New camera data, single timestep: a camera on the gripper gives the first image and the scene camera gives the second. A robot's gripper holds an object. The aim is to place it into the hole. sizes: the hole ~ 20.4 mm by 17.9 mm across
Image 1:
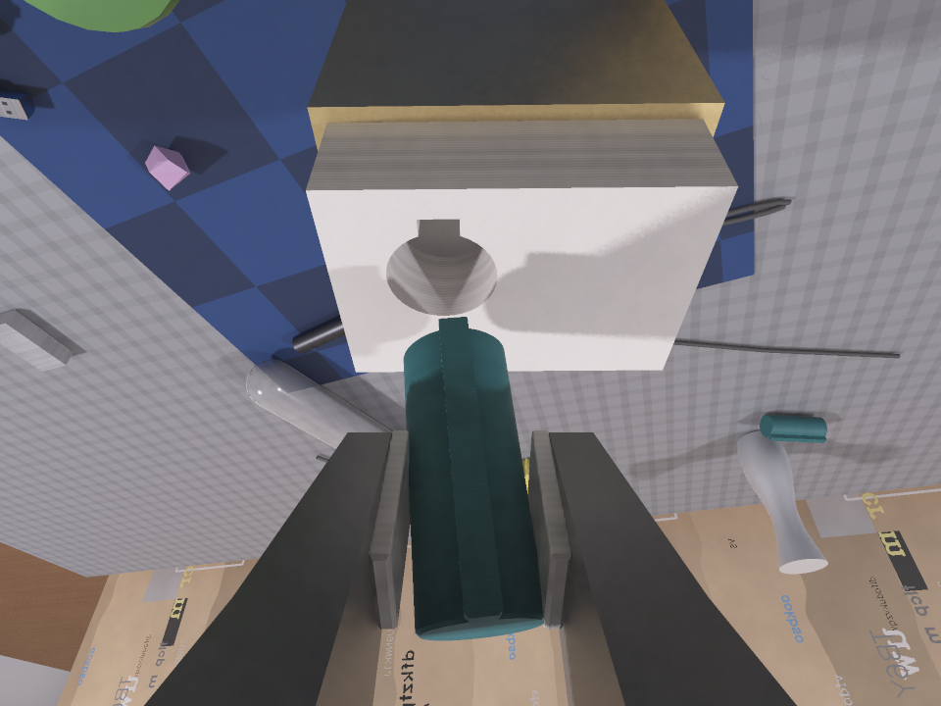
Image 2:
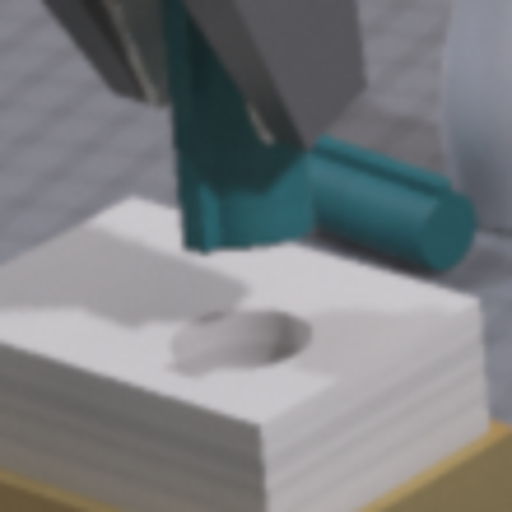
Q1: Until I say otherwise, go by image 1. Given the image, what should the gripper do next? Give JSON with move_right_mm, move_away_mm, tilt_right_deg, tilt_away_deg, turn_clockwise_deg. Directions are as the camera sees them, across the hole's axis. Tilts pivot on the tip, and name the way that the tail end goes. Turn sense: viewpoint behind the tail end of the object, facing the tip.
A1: {"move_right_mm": -2.4, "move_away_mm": -5.4, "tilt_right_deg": -6, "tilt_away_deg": -6, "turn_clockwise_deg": -1}
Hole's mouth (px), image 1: (441, 277)
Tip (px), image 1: (454, 355)
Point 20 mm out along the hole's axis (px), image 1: (437, 376)
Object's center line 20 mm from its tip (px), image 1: (466, 478)
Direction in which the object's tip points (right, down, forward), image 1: [-0.10, -0.83, 0.55]
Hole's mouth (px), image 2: (241, 339)
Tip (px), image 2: (251, 233)
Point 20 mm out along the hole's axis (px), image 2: (228, 192)
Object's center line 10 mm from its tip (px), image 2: (245, 156)
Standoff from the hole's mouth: 12 mm
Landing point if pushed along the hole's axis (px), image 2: (259, 319)
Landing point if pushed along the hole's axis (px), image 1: (455, 301)
